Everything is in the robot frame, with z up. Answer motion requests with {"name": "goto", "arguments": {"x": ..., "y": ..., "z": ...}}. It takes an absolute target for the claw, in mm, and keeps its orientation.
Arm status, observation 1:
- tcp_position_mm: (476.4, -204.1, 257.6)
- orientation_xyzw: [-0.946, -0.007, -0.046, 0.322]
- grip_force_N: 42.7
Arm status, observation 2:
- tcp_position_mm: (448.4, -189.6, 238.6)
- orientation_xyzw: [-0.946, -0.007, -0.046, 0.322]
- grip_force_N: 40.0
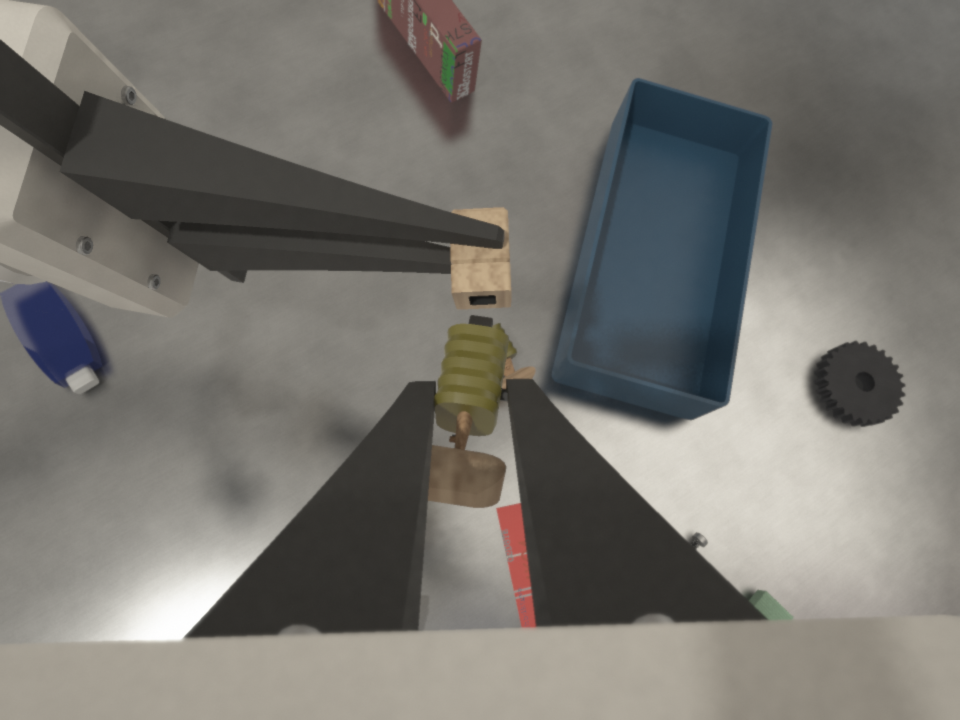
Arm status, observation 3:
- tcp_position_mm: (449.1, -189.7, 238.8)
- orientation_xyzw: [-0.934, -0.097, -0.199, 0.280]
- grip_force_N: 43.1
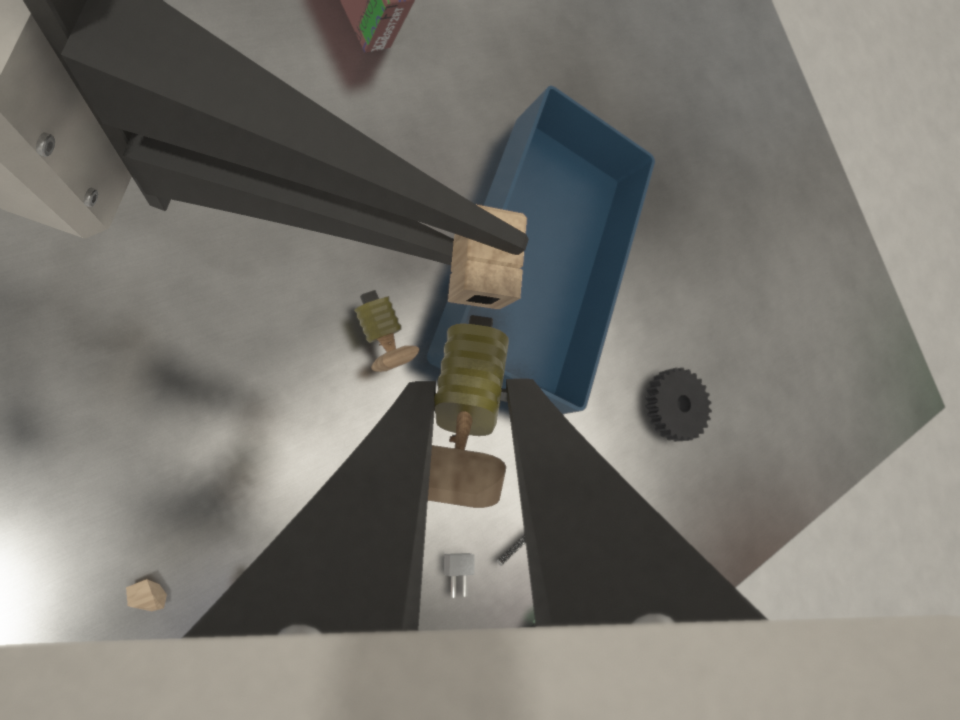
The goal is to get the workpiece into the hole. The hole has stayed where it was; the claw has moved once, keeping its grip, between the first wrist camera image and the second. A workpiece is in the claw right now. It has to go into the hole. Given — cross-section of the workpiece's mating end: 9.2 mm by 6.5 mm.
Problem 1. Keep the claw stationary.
{"name": "goto", "arguments": {"x": 449.1, "y": -189.7, "z": 238.8}}
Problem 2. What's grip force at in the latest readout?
43.1 N
